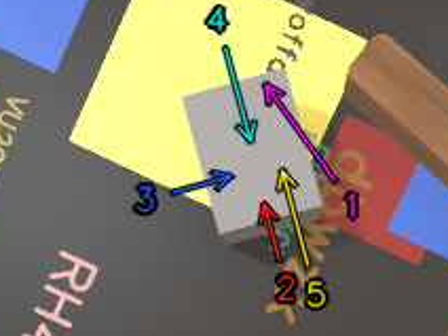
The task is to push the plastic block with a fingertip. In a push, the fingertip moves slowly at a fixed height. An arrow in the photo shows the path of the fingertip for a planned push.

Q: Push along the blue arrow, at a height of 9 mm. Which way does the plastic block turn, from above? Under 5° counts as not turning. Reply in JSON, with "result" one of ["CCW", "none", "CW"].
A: {"result": "none"}
